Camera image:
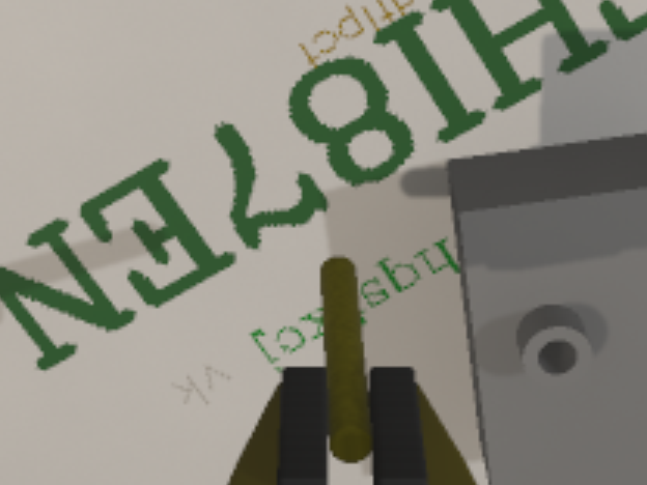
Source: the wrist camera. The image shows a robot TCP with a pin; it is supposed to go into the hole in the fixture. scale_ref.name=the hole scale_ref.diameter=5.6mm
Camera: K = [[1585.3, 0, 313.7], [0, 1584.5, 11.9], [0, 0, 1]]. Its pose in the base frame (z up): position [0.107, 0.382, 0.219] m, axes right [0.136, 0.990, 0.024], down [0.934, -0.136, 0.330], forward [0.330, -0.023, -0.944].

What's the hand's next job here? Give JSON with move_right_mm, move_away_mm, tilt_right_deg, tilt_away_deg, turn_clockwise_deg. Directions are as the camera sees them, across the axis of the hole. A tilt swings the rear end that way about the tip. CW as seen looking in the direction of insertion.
{"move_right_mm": 27.6, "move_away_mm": 21.0, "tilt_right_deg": 0, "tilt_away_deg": -3, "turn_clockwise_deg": 0}
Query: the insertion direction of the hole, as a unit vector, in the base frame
[0.00, 0.00, -1.00]
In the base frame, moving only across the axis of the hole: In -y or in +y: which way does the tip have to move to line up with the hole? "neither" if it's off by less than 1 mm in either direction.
+y
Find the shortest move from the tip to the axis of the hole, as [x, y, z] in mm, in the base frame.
[19.1, 28.9, 0.0]
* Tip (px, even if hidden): [337, 269]
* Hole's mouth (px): [557, 357]
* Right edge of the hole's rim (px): [577, 353]
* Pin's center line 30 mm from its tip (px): [347, 400]
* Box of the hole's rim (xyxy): [537, 340, 577, 374]
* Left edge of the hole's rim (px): [538, 361]
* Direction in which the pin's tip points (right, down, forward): [-0.03, -0.37, 0.93]
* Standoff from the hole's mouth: 1.1 mm
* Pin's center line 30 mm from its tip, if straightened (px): [347, 391]
